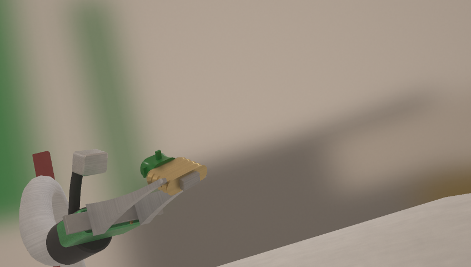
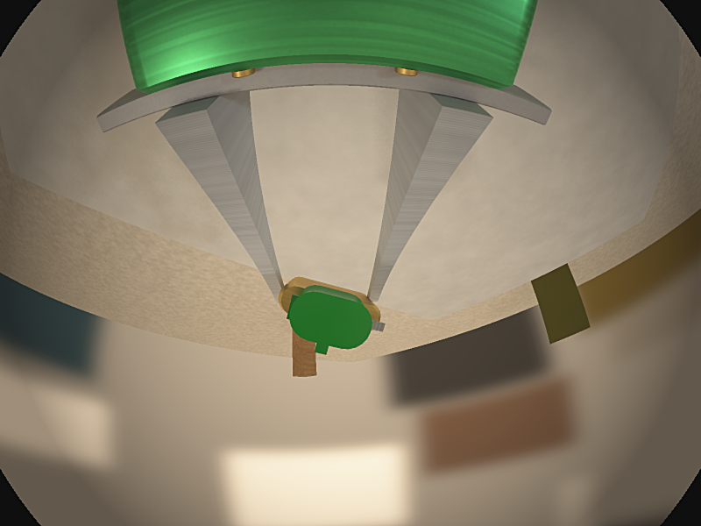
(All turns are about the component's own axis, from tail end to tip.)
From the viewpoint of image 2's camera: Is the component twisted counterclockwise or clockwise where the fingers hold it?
clockwise
